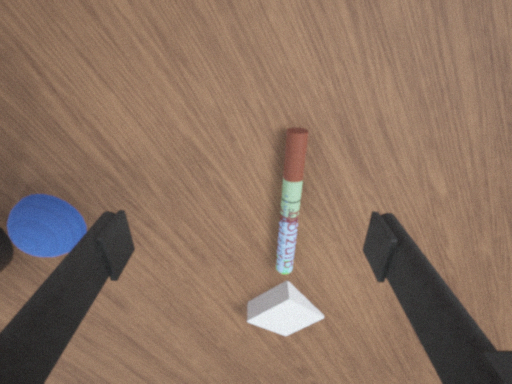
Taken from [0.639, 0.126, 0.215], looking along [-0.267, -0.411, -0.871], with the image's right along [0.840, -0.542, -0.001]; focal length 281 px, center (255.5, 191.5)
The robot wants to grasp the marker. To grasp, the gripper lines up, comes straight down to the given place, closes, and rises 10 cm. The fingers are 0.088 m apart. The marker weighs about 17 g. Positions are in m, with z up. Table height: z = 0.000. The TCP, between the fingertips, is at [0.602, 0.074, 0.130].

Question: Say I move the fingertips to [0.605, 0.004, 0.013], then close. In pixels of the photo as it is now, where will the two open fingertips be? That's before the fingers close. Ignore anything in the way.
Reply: [248, 199] and [353, 200]

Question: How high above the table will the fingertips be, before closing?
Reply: 0.013 m

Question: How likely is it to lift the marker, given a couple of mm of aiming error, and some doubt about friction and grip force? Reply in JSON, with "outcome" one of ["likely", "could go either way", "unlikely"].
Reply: {"outcome": "could go either way"}

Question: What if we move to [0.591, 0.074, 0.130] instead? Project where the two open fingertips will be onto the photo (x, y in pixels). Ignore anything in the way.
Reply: [110, 242] and [338, 243]

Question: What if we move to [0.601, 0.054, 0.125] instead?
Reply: [167, 253] and [377, 255]

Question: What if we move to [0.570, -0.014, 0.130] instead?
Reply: [207, 366] and [372, 367]

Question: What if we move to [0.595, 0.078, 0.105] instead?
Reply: [134, 195] and [329, 196]

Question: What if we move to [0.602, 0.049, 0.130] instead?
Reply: [173, 270] and [389, 271]

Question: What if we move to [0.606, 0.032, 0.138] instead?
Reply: [206, 304] and [422, 305]

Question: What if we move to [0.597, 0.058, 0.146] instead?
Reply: [136, 292] and [385, 293]
